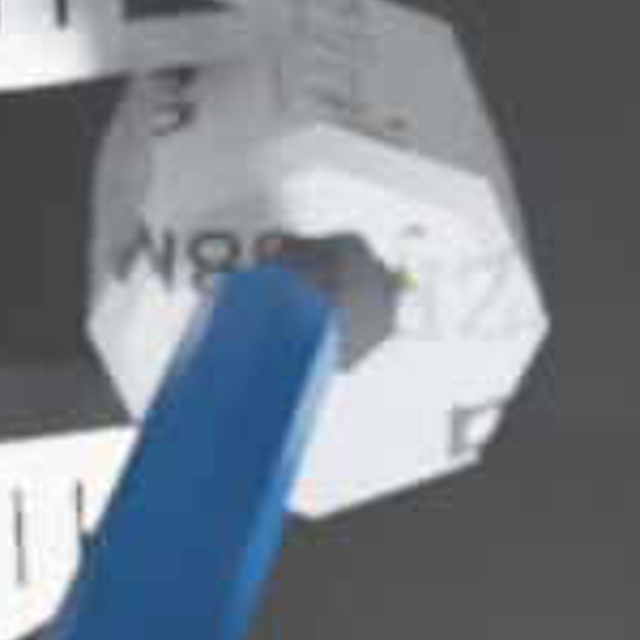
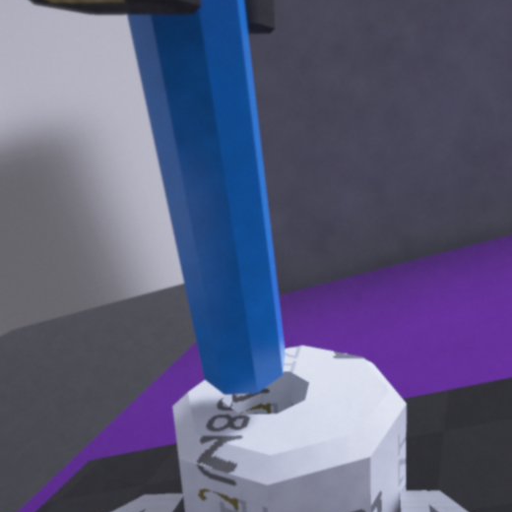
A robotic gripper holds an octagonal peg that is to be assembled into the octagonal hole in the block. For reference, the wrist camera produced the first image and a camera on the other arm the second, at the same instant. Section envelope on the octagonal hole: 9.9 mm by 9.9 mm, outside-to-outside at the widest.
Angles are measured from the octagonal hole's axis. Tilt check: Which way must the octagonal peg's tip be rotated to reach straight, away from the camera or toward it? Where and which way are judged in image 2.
The tip must be rotated 13° toward the camera.
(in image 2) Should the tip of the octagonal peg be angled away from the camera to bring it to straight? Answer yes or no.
no
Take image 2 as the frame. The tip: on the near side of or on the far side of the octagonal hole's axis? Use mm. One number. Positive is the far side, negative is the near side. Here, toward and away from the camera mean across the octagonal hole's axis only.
-2.9
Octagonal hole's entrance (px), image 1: (319, 304)
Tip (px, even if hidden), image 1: (269, 325)
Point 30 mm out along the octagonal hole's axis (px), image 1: (352, 594)
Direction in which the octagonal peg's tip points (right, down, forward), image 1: [0.28, -0.47, 0.84]
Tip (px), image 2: (246, 369)
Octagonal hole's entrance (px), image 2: (267, 391)
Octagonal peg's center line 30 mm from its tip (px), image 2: (205, 115)
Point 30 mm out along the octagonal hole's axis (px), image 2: (250, 145)
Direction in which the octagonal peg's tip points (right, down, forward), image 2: [0.00, 0.87, 0.49]
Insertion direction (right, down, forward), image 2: [0.00, 0.96, 0.27]
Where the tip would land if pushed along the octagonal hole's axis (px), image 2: (249, 406)
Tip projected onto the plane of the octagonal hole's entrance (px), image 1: (266, 285)
